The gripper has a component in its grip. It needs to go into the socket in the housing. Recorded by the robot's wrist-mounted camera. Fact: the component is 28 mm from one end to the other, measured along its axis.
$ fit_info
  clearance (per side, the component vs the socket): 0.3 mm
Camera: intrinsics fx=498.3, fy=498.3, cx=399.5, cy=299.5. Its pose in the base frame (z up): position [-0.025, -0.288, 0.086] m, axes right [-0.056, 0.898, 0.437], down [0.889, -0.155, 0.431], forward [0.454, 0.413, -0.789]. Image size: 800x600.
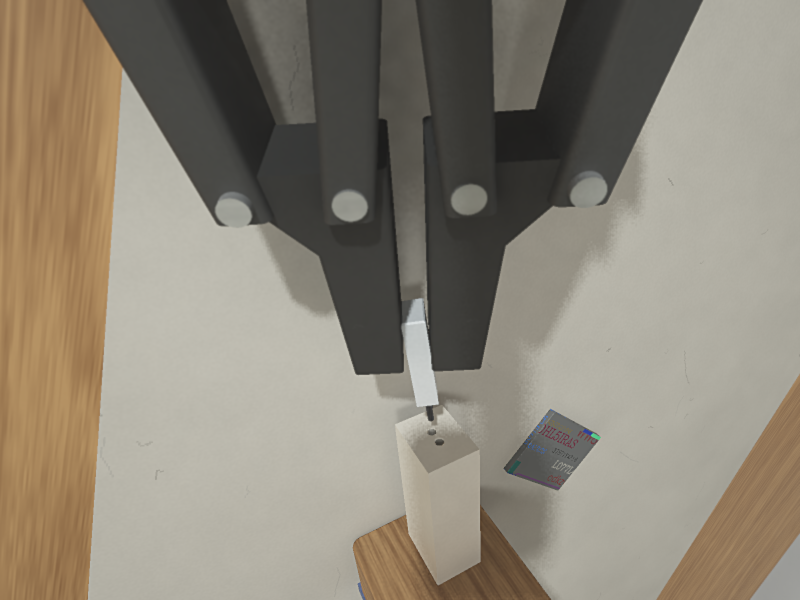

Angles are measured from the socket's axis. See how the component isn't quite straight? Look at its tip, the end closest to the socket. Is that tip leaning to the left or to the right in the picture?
Right
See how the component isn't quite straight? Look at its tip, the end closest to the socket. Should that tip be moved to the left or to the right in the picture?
Left
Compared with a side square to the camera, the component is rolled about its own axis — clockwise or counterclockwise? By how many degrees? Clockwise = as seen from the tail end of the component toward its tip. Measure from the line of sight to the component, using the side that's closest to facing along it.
Clockwise, 4 deg
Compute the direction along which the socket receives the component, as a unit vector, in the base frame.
[0.99, 0.16, 0.00]
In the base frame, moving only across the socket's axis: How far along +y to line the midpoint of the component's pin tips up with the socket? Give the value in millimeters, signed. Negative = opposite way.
0.4
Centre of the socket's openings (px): (435, 436)
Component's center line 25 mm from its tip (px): (414, 322)
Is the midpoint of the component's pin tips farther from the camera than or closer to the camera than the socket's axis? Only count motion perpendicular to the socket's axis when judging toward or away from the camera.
Farther
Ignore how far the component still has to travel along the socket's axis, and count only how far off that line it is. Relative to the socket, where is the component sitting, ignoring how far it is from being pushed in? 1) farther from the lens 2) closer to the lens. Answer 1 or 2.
1
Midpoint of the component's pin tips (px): (430, 413)
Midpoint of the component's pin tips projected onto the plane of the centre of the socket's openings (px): (432, 434)
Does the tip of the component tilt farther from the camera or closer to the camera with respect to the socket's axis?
Farther
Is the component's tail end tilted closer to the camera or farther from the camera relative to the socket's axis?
Closer
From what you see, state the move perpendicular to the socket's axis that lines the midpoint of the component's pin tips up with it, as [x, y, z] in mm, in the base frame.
[-0.1, 0.4, 1.0]
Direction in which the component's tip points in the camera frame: [0.16, 0.82, 0.55]
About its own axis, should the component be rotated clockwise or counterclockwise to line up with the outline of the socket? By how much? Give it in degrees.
Counterclockwise, 26 deg
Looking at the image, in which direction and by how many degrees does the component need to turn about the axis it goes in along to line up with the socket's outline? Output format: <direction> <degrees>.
counterclockwise 26
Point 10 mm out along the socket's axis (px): (433, 403)
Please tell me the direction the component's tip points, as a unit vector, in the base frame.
[0.97, 0.24, -0.01]
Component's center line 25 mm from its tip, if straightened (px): (423, 317)
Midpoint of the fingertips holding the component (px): (416, 342)
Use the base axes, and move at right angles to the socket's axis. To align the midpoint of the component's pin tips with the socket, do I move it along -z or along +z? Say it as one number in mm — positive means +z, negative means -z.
1.0
